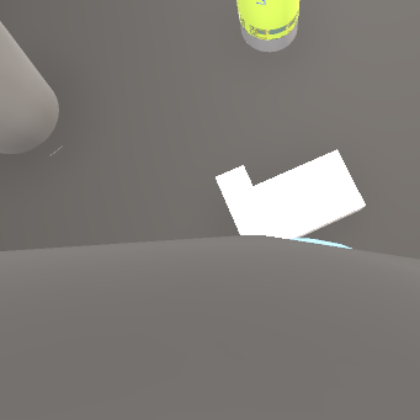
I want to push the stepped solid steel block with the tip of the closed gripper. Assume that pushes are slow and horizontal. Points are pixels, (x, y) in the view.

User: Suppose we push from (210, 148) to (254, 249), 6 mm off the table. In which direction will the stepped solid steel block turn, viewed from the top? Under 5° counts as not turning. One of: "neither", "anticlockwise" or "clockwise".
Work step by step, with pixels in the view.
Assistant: In the view, it goes mostly down.
The center of mass is at (278, 207).
The push's line passes left of the center of mass.
Pushing down, left of the center of mass, turns it counterclockwise.
Answer: anticlockwise
